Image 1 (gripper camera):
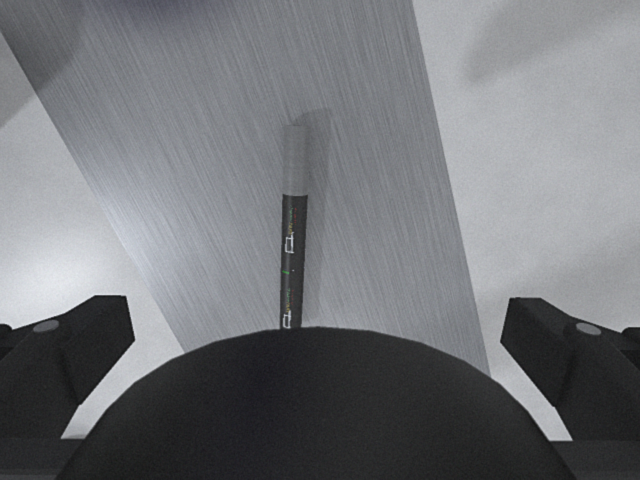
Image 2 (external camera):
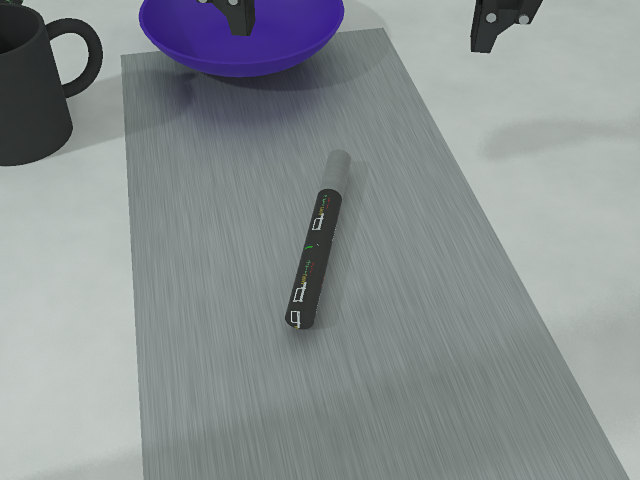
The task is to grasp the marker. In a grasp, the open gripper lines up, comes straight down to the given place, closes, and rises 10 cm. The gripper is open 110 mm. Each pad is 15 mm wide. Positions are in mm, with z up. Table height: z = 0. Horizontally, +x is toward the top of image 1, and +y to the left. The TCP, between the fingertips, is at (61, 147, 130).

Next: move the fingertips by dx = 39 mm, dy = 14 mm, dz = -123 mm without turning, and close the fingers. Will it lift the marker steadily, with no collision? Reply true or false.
true

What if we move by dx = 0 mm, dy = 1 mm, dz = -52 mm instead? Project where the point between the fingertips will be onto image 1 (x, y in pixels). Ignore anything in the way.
(317, 253)

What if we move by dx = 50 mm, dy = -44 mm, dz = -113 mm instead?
(397, 130)

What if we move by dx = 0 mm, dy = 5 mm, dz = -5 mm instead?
(301, 310)

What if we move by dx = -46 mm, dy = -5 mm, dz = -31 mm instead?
(331, 371)
